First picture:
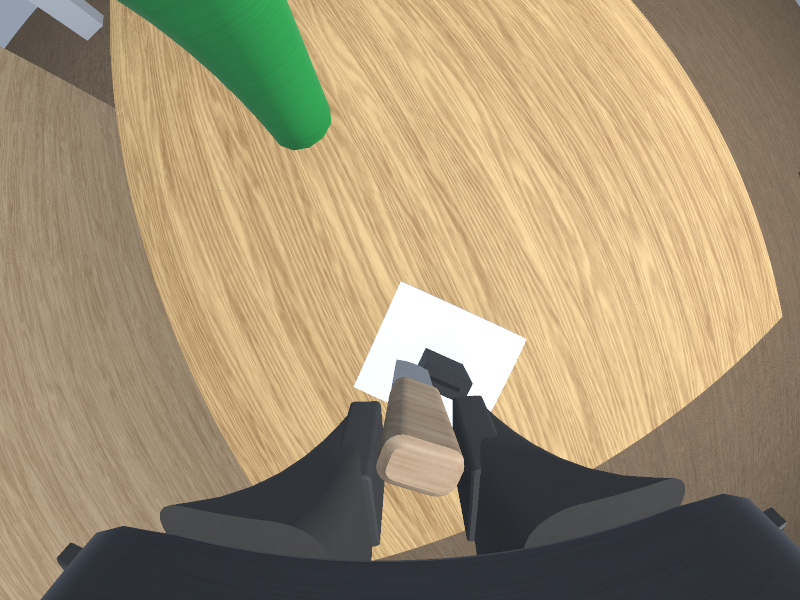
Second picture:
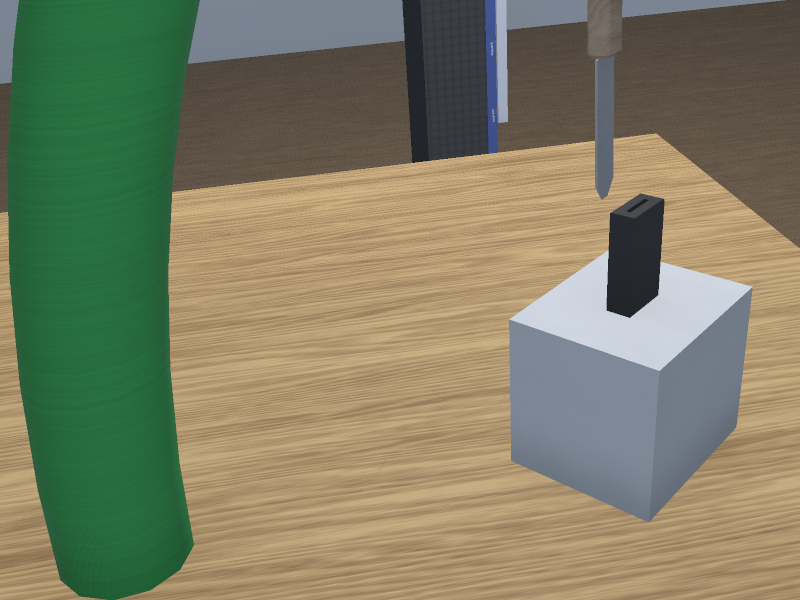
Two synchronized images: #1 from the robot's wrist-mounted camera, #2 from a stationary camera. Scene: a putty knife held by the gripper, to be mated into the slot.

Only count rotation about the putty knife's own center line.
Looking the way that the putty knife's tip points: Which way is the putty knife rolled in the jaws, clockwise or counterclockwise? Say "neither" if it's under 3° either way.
clockwise

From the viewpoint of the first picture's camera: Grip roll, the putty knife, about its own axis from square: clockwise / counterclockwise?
clockwise

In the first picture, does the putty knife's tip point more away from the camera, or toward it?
away

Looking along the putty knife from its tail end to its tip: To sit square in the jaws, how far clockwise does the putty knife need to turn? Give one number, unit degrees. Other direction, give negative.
-23

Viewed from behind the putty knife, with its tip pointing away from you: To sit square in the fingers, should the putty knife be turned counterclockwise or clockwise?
counterclockwise
